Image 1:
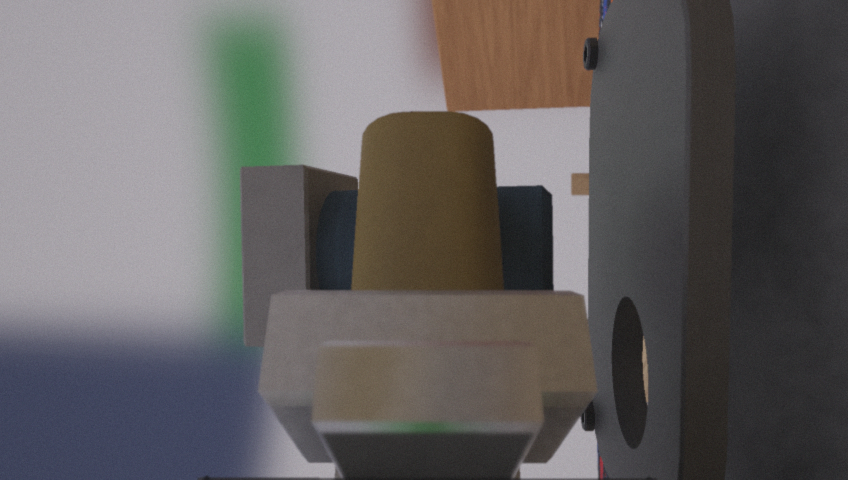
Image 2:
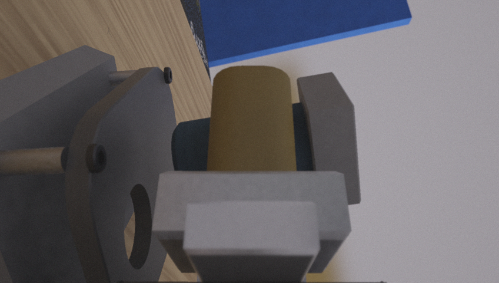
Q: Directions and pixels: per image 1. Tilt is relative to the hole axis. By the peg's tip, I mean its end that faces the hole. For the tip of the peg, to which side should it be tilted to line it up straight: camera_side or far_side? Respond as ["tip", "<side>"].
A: ["tip", "far_side"]

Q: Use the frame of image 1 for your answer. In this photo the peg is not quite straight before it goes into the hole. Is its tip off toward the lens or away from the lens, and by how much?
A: Toward the lens, 7°

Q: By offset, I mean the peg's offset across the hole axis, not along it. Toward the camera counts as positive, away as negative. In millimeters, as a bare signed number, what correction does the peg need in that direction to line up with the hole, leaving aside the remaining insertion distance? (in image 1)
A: 7.3

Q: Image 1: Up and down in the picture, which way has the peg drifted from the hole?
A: Up
